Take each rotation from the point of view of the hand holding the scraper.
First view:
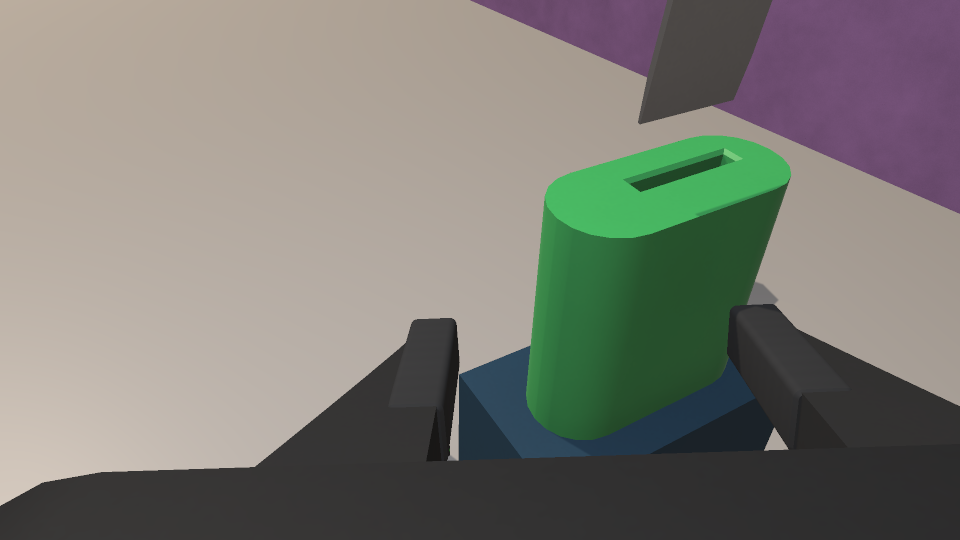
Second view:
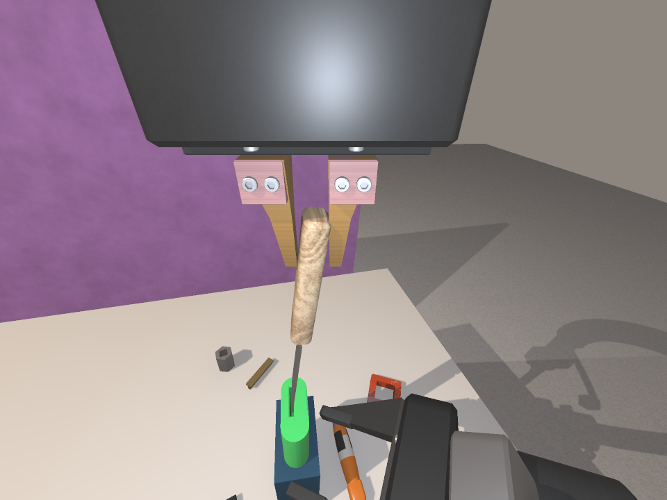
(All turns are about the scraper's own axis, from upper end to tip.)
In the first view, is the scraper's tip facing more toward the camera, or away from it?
away

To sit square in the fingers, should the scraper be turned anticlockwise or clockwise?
clockwise
